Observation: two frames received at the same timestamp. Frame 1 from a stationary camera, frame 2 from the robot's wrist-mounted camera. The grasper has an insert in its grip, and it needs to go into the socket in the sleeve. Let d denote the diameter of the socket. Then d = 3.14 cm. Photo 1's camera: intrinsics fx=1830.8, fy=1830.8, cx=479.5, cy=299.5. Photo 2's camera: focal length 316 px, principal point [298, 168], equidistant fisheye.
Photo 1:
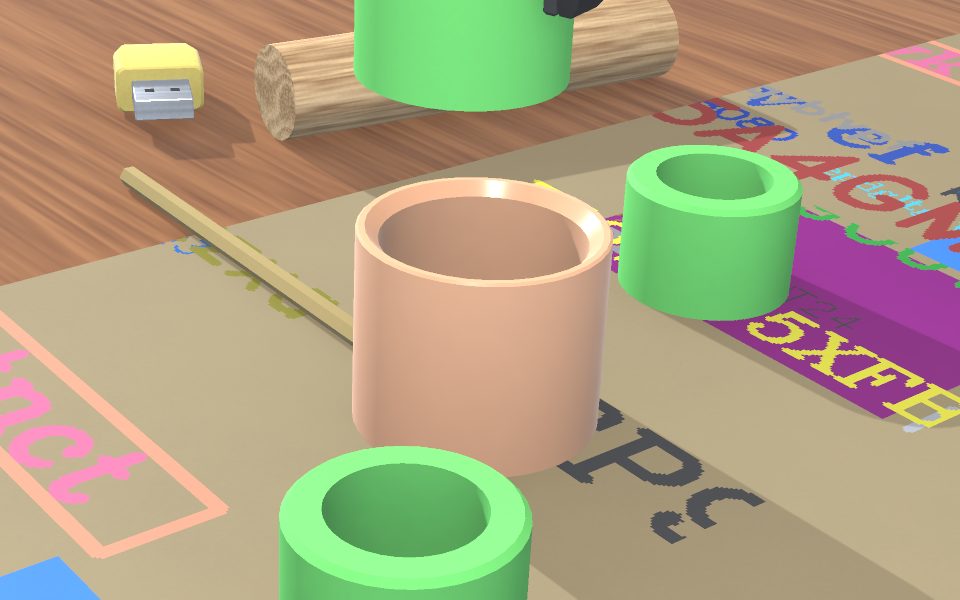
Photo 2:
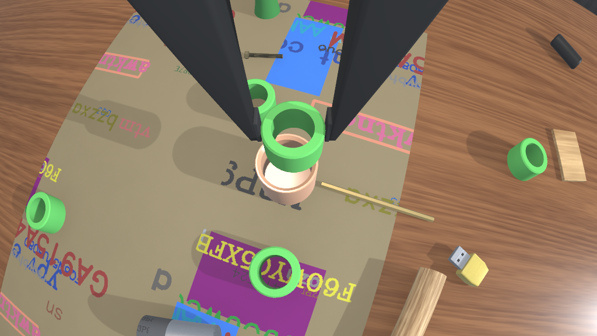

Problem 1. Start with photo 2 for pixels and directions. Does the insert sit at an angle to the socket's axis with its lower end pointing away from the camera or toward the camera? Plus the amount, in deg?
0°
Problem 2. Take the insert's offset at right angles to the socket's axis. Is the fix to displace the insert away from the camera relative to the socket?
No
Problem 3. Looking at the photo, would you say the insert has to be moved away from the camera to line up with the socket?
No
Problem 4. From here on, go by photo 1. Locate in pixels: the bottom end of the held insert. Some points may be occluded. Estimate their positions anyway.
[461, 72]
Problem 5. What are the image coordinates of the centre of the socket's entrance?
[484, 227]
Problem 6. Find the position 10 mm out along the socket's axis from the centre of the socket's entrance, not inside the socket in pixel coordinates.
[487, 164]
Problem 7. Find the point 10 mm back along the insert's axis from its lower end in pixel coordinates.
[464, 4]
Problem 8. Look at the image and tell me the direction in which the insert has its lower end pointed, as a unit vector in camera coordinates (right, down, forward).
[-0.05, 0.89, 0.45]
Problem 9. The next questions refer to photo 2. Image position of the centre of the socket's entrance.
[286, 162]
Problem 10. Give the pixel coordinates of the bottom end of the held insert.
[293, 145]
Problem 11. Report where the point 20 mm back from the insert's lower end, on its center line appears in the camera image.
[292, 128]
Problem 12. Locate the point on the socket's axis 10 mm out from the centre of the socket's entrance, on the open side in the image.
[285, 155]
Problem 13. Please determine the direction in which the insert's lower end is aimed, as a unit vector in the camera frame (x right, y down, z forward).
[0.00, 0.33, 0.94]
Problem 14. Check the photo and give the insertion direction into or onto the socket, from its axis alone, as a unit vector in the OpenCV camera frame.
[0.00, 0.33, 0.94]
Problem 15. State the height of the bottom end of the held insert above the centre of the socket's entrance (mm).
23.3 mm
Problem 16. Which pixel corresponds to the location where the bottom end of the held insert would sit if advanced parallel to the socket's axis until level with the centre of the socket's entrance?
[294, 160]
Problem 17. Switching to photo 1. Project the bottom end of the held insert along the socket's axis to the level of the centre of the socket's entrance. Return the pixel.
[455, 221]
